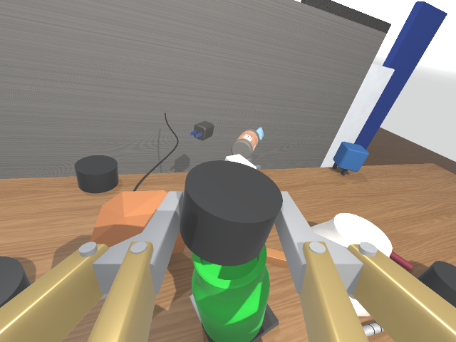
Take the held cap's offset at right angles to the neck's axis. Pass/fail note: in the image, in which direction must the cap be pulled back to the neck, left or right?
Right

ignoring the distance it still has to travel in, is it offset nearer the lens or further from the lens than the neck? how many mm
further from the lens, 4.2 mm

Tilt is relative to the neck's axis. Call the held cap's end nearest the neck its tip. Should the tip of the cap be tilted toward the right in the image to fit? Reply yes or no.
yes

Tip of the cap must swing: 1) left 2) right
2

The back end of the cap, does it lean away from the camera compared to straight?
Yes
